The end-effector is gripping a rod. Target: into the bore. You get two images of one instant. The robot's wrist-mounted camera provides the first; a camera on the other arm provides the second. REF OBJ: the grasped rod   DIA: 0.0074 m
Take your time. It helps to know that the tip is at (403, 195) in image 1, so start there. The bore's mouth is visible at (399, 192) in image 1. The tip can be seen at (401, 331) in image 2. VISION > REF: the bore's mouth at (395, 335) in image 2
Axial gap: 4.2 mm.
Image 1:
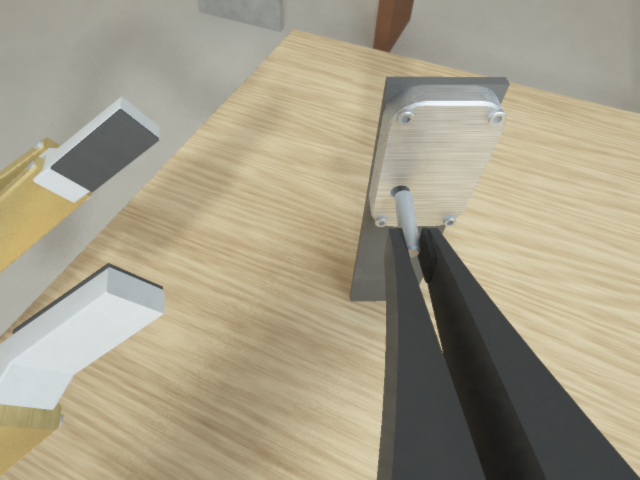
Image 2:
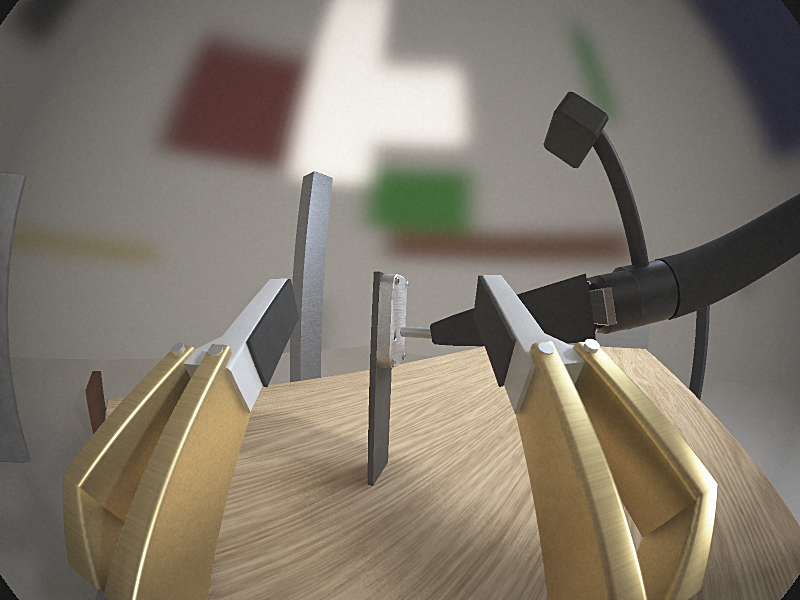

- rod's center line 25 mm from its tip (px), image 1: (409, 243)
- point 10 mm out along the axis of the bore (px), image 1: (403, 210)
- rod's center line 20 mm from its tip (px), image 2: (428, 333)
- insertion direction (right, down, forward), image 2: [-0.97, -0.04, 0.24]
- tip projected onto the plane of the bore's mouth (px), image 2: (395, 331)
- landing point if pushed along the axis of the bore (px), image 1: (401, 187)
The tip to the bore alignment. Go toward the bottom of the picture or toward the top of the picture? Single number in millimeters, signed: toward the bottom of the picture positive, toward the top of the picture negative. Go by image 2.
3.0
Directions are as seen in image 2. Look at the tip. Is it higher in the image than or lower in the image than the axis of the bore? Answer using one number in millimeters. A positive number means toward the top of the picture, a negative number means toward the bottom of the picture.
3.0
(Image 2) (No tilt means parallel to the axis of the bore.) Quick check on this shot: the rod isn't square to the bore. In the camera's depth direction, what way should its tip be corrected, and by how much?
Toward the camera, 2°
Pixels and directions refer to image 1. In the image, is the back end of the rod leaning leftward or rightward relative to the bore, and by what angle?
Leftward, 2°
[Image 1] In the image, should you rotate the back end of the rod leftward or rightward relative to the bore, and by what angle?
Rightward, 2°
